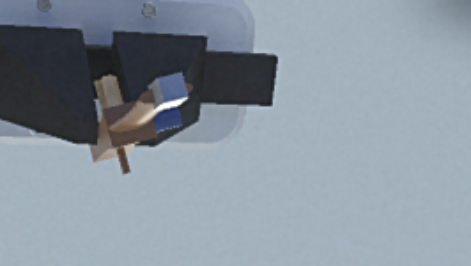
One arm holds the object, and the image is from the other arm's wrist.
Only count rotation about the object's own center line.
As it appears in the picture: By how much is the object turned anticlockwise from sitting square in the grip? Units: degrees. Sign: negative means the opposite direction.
+16.2

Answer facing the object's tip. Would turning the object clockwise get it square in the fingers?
Yes

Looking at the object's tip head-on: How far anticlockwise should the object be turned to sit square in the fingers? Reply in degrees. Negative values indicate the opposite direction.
-16.2

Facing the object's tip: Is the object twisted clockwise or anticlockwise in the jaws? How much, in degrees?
16.2° anticlockwise
